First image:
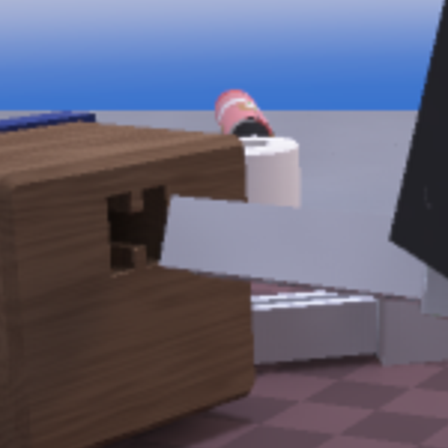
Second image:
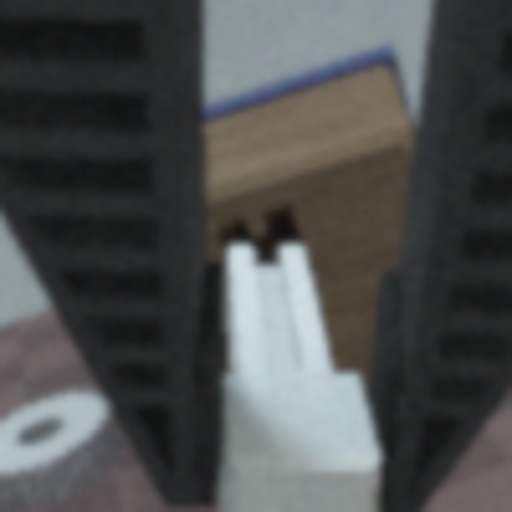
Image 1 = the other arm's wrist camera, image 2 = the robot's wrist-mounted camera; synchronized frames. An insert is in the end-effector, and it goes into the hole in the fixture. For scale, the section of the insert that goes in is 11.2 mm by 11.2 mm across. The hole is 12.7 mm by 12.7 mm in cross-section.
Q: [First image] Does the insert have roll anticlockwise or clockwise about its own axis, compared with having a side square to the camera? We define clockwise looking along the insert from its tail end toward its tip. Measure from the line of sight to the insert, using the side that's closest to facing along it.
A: Clockwise
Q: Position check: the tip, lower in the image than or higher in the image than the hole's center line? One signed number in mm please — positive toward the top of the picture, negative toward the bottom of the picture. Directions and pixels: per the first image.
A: 0.0
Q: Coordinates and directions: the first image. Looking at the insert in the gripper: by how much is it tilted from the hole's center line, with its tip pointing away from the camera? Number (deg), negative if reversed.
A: -3
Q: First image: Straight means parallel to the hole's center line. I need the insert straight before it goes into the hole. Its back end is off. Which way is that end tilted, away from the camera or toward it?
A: Away from the camera.
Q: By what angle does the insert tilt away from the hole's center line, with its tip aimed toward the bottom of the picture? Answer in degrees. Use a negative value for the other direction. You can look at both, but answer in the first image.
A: 1
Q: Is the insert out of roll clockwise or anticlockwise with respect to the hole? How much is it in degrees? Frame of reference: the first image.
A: 20 deg clockwise
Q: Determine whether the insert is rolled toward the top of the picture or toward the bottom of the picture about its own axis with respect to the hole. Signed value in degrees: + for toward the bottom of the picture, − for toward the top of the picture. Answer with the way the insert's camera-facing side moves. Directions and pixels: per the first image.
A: -20
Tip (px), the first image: (187, 236)
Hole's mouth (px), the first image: (139, 229)
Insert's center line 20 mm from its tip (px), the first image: (285, 247)
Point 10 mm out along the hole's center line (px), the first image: (182, 236)
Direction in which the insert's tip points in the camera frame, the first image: [-0.81, -0.12, 0.57]
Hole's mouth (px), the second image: (264, 253)
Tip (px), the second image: (264, 279)
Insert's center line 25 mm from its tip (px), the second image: (274, 344)
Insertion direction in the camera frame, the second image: [0.05, -0.50, 0.86]
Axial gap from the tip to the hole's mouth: 11.1 mm
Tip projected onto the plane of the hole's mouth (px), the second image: (264, 253)
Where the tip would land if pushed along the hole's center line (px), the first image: (139, 229)
